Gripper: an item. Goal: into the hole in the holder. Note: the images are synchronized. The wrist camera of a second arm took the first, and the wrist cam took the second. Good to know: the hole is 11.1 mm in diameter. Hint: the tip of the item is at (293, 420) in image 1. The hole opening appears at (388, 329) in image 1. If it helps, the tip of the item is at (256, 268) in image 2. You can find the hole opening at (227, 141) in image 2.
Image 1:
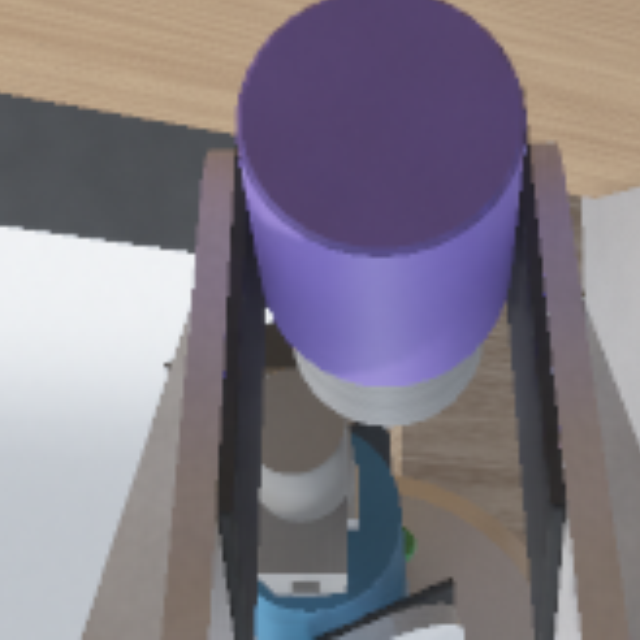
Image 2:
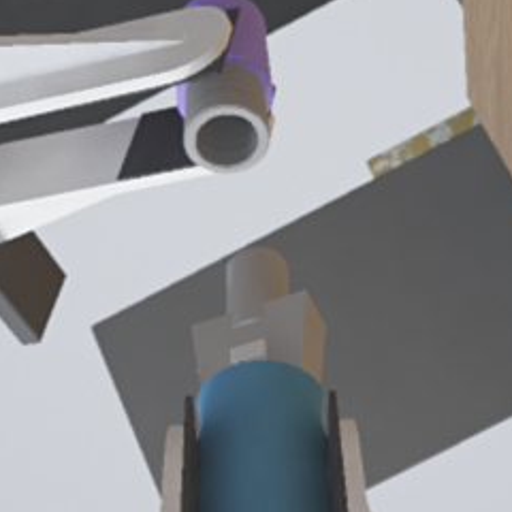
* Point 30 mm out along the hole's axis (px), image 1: (392, 445)
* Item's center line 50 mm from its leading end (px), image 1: (324, 578)
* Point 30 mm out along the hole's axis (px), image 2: (234, 258)
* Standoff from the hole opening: 24 mm
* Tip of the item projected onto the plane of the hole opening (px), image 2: (249, 175)
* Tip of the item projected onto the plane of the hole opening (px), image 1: (277, 324)
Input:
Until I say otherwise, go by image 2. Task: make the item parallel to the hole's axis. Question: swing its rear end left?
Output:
No
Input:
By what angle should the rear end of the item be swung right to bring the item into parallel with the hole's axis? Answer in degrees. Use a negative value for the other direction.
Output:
2
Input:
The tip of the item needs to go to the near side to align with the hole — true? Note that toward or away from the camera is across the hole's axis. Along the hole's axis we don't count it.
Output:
Yes
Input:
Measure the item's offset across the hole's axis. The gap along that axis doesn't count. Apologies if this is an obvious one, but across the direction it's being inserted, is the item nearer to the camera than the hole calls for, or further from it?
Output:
further
